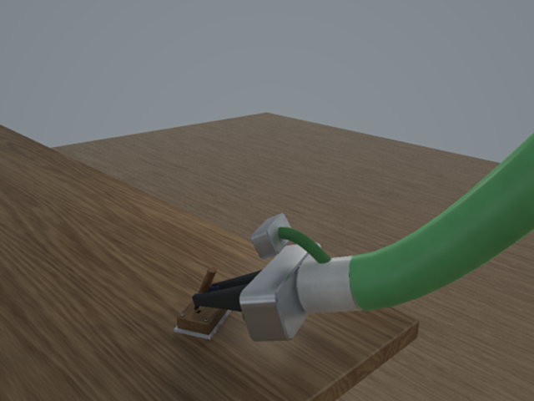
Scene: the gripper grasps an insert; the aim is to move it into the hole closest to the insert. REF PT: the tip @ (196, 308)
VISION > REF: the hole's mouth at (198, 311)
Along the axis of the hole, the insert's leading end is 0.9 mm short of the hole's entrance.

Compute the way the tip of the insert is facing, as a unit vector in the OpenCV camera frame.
[-0.37, 0.83, 0.42]
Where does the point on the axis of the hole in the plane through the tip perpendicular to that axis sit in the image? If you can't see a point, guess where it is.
(198, 311)
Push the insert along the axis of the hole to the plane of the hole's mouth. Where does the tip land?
(196, 309)
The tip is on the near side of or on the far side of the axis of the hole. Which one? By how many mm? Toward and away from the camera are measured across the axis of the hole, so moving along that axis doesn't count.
Hard to tell from this view: somewhere between 1 mm to the far side and 11 mm to the far side. I'd look again from closer, or from another side.
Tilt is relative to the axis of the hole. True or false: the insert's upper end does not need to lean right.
true
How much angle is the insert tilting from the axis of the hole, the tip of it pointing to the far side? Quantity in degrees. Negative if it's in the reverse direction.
10.3
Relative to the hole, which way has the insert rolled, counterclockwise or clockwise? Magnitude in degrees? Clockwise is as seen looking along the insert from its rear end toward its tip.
Can't tell exactly from this view: probably between 29.0 deg clockwise and 49.0 deg counterclockwise. A closer look or another angle would help.
